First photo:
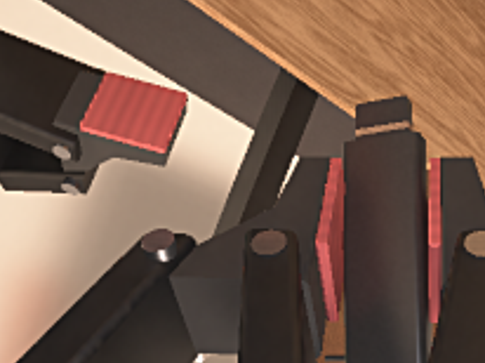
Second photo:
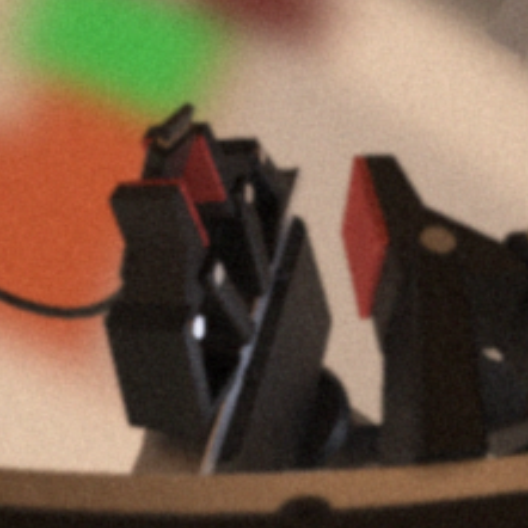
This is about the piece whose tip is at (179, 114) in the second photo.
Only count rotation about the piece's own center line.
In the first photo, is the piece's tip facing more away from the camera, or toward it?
away
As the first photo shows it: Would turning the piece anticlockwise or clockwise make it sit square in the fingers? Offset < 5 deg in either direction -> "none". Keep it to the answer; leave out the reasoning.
clockwise
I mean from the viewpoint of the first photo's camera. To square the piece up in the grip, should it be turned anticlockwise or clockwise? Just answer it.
clockwise
